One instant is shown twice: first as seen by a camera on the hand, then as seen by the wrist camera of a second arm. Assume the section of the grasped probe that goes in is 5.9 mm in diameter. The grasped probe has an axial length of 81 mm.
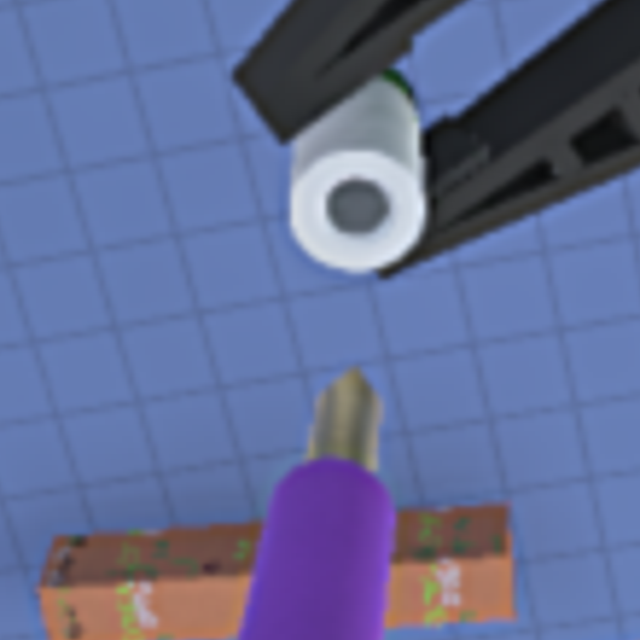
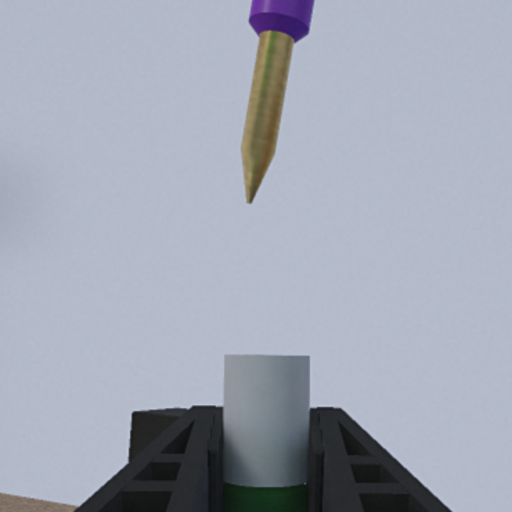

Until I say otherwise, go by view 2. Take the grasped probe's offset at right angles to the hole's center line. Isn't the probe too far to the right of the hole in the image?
No

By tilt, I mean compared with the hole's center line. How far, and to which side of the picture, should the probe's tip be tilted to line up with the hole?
9° to the right

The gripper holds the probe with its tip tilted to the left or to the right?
The tip is tilted to the left.

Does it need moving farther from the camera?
No.

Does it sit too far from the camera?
Yes.
